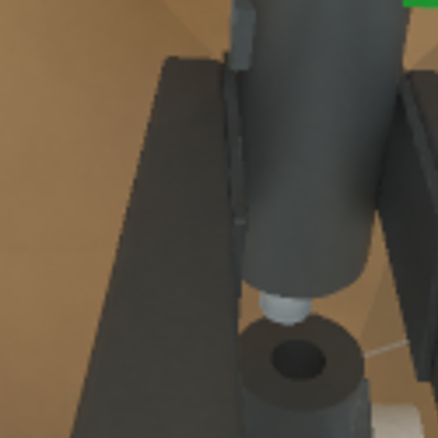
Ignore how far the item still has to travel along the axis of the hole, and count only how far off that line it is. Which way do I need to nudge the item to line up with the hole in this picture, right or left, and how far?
Right, 2 mm
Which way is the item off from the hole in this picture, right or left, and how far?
Left, 2 mm
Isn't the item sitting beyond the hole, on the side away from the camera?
Yes
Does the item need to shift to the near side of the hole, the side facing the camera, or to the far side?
near
